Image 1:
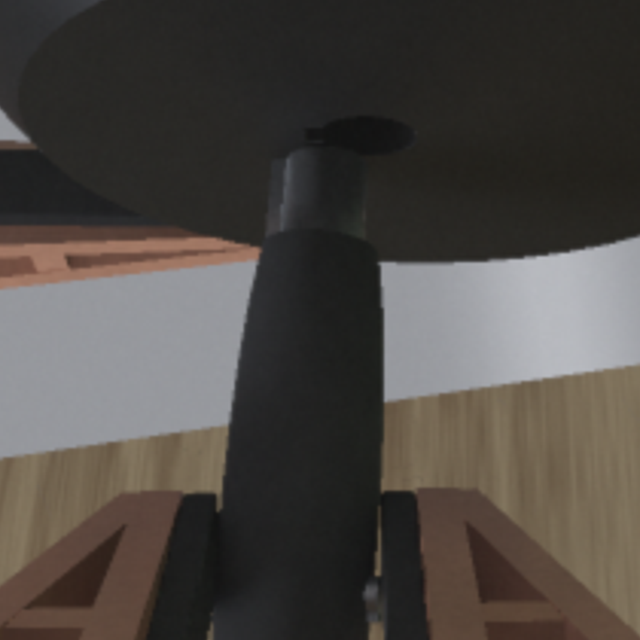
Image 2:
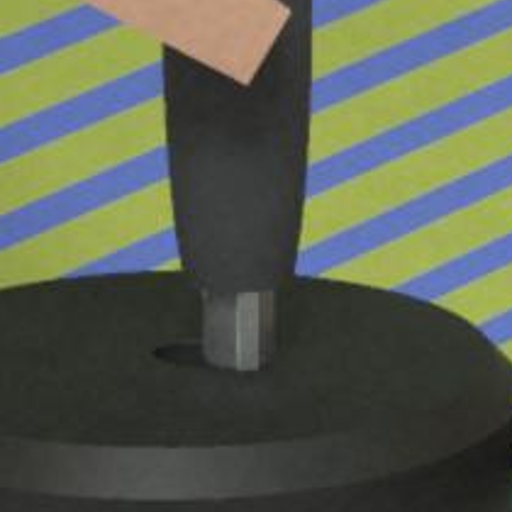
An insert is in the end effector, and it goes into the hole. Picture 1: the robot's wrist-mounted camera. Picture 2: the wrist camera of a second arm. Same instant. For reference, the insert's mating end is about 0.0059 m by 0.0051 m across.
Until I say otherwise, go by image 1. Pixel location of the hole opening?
x=368, y=136
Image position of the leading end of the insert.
x=327, y=161
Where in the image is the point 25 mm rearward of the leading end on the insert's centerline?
x=296, y=559
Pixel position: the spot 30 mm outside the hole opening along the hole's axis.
x=353, y=632
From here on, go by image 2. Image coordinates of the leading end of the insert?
x=239, y=357
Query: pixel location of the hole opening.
x=192, y=351
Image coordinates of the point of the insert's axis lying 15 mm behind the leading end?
x=238, y=152
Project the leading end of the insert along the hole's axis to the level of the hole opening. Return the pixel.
x=239, y=361
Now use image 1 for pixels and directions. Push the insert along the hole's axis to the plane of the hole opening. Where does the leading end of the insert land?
x=327, y=157
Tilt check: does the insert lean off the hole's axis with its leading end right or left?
right
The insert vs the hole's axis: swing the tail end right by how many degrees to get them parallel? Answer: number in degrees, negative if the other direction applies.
2.3
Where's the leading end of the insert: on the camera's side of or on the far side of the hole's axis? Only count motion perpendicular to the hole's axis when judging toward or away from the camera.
far side
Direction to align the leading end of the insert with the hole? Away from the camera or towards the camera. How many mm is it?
towards, 3.5 mm
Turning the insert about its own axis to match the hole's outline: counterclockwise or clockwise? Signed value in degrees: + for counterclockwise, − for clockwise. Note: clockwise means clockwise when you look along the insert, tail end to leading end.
-11.5
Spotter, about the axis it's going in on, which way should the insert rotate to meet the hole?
Clockwise
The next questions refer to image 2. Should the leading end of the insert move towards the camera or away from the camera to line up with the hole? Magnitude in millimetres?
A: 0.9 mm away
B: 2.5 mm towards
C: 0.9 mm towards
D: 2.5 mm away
D
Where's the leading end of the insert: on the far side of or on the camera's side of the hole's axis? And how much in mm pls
camera's side, 2.5 mm
